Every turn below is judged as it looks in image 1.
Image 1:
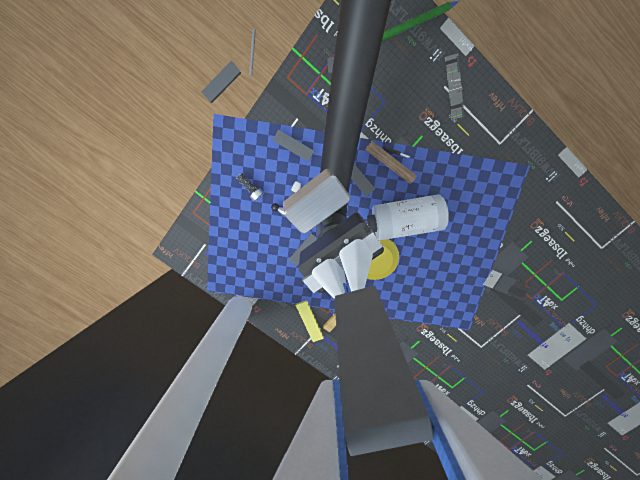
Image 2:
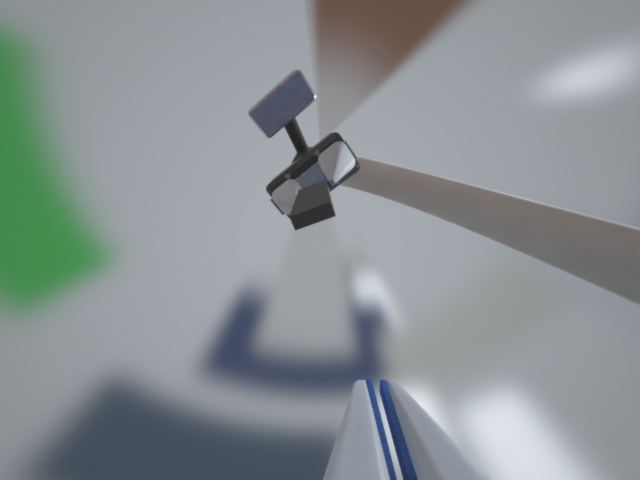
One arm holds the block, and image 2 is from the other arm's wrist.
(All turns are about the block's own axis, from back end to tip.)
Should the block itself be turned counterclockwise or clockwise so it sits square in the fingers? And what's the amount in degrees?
Clockwise, 17 deg

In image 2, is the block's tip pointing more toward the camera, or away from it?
Toward

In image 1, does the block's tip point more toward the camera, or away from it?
Away

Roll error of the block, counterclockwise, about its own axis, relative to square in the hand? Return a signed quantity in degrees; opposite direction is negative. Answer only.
17
